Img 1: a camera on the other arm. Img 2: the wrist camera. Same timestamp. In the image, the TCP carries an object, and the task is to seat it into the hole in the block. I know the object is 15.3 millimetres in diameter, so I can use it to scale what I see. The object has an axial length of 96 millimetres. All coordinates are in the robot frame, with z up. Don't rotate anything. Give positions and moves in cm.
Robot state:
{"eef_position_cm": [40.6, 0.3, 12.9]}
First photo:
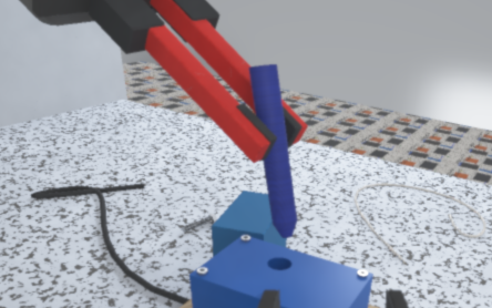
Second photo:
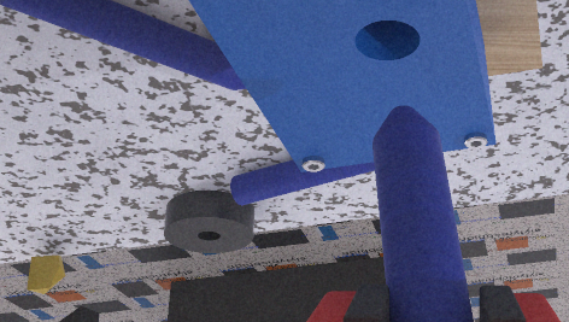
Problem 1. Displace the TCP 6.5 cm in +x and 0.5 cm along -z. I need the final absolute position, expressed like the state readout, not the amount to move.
[47.1, 0.3, 12.4]
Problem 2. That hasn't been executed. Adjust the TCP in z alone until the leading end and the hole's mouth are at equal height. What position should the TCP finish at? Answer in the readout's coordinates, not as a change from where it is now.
[40.6, 0.3, 11.0]
